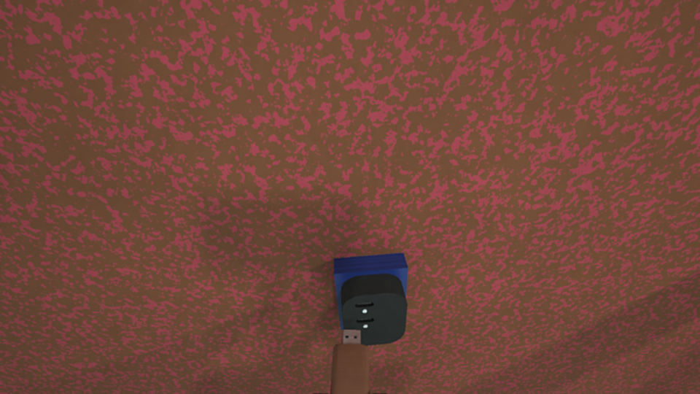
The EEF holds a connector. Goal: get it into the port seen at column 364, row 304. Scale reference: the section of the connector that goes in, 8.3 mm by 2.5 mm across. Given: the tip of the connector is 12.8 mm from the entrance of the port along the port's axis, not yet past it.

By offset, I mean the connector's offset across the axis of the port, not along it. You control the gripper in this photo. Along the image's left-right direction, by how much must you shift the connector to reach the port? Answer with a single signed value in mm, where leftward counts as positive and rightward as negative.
-7 mm

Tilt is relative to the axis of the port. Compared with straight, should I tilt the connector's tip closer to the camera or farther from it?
Farther from the camera.

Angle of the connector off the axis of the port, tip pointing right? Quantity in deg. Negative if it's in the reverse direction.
5.4

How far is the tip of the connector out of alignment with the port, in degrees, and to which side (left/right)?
5.4 degrees, right

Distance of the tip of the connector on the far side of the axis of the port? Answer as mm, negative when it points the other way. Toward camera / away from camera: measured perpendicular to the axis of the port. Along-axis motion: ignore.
-1
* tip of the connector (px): [351, 330]
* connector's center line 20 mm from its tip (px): [350, 383]
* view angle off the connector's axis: 65.4°
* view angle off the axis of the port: 53.3°
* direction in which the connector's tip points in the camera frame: [0.02, -0.64, 0.77]
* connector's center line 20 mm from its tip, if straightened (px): [354, 379]
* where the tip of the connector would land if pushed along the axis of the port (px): [349, 305]
